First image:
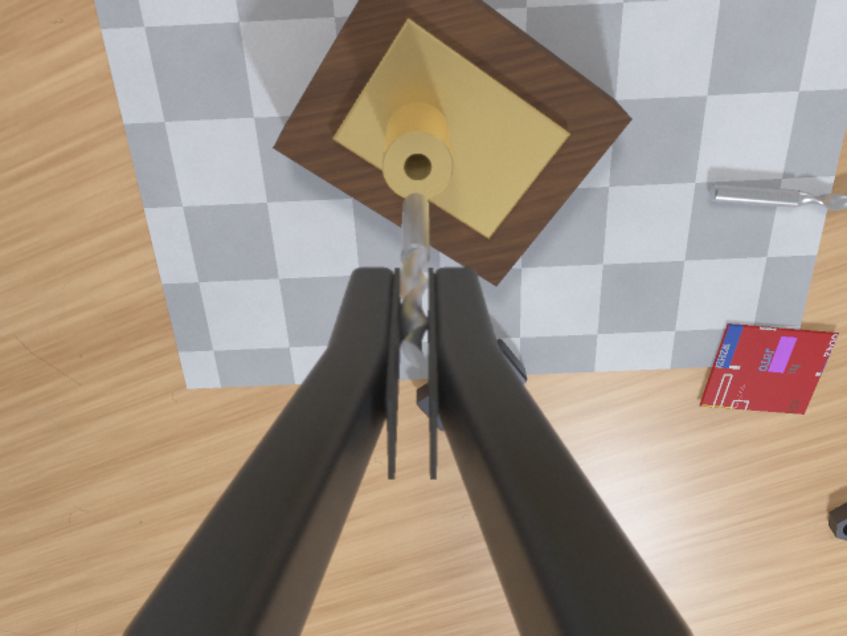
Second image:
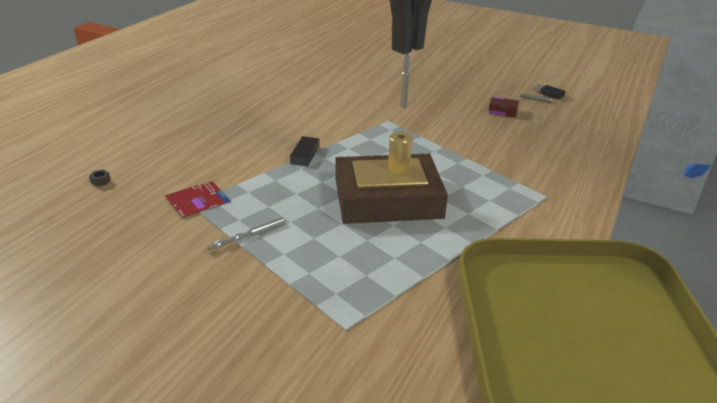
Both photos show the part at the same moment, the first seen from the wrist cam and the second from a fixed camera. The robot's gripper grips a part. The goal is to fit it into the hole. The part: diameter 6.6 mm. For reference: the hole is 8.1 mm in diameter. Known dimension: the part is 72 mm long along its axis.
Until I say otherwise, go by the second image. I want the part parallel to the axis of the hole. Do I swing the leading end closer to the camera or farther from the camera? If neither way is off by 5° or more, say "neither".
neither

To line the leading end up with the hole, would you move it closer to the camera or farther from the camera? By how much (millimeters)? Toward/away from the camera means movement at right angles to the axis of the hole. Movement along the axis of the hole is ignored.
1 mm closer
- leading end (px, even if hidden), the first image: (415, 204)
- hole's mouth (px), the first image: (417, 167)
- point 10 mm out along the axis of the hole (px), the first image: (417, 178)
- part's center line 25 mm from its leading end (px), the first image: (415, 244)
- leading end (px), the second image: (403, 107)
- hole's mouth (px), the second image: (401, 136)
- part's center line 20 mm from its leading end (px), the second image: (404, 86)
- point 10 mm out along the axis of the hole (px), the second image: (401, 126)
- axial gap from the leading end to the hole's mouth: 28 mm
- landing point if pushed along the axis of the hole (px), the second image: (401, 136)
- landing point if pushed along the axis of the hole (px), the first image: (416, 167)
